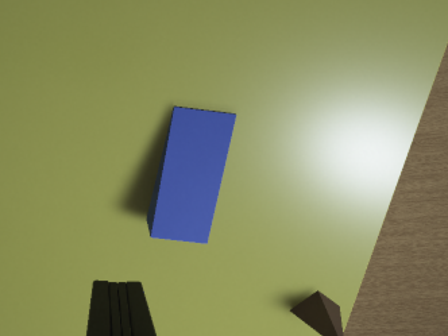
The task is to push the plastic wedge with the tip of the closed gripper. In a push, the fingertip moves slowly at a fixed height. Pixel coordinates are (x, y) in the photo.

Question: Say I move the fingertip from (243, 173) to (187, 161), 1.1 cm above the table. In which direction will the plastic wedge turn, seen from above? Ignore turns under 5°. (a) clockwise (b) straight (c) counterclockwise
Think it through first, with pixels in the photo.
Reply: In the photo, it goes mostly left.
The center of mass is at (185, 190).
The push's line passes above the center of mass.
Pushing left, above the center of mass, turns it counterclockwise.
Answer: c
